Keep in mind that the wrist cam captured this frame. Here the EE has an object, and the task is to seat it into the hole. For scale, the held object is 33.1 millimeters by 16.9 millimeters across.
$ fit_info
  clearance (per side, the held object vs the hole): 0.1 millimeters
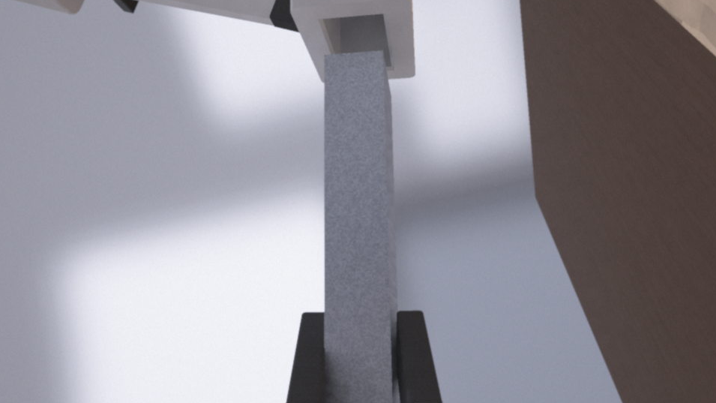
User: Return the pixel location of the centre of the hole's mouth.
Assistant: (359, 47)
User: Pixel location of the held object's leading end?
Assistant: (360, 77)
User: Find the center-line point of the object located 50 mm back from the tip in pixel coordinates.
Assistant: (363, 235)
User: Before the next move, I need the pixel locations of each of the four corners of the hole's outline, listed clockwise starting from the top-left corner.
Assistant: (322, 20), (383, 15), (391, 69), (340, 72)
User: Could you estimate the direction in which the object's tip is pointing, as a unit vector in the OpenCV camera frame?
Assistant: [-0.01, -0.97, 0.24]
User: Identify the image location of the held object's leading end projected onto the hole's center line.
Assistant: (360, 69)
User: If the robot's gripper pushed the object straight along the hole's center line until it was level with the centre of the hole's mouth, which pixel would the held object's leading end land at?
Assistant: (360, 55)
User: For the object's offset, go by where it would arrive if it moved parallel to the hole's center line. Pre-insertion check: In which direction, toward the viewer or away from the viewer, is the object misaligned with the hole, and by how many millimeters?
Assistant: Away from the viewer, 5.5 mm
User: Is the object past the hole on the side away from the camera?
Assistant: Yes
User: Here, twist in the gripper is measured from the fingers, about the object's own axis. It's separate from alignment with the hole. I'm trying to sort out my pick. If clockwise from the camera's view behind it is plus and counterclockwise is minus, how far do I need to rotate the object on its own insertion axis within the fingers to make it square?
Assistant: 7°
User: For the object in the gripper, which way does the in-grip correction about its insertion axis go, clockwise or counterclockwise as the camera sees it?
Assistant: clockwise
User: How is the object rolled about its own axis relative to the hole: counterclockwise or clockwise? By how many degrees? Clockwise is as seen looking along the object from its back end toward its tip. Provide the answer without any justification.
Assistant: 0°
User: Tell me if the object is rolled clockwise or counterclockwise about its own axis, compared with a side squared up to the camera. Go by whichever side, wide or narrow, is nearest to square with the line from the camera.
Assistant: Counterclockwise
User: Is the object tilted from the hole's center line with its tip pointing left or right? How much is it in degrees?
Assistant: 0°
